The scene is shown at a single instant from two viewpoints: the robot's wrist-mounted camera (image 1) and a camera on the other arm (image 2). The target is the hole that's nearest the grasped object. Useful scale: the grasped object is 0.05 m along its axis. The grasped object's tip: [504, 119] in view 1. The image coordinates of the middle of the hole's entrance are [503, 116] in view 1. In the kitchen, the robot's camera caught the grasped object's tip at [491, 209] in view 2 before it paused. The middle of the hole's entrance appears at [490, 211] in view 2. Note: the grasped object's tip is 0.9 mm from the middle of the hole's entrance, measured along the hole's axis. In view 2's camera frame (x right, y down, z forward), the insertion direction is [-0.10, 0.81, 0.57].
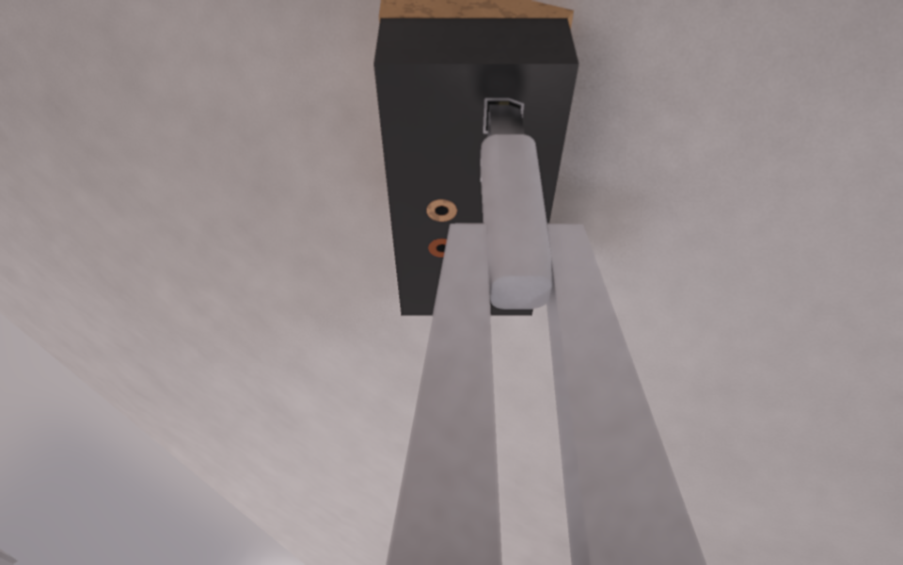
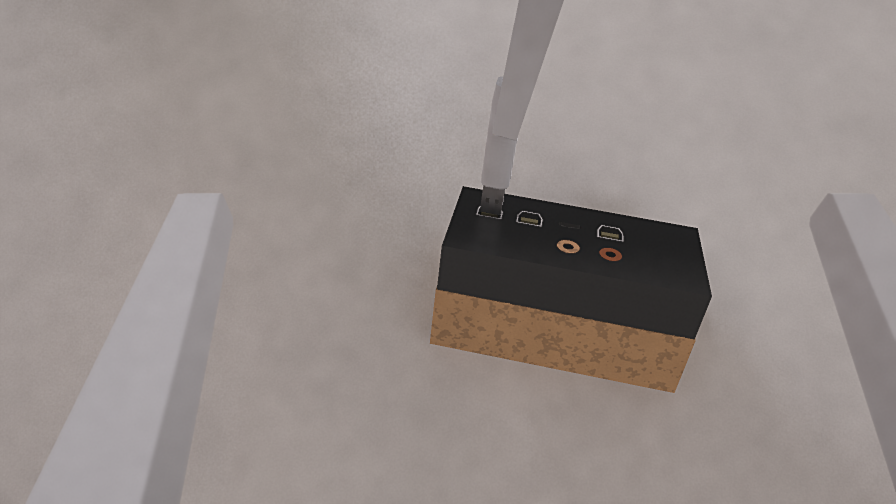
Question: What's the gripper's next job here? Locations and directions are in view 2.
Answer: It's lined up and straight, so guide it straight in.

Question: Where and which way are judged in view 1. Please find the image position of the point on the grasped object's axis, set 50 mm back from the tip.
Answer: [520, 291]

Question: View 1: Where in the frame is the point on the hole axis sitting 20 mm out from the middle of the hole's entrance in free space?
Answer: [508, 173]

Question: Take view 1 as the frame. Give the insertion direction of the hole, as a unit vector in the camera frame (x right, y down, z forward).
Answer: [0.00, -0.77, 0.63]

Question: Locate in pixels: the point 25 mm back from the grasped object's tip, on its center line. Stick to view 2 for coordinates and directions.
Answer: [500, 149]

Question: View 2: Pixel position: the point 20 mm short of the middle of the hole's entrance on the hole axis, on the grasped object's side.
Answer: [497, 164]

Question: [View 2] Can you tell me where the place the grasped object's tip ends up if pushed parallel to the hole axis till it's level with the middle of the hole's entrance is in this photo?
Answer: [490, 211]

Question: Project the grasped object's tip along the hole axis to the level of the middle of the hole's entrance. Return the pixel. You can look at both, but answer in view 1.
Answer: [503, 116]

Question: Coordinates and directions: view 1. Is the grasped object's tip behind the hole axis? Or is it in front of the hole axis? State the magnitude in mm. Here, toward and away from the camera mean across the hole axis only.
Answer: behind, 0.3 mm

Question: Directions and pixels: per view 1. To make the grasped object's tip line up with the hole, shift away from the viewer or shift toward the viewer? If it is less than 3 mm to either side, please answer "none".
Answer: none
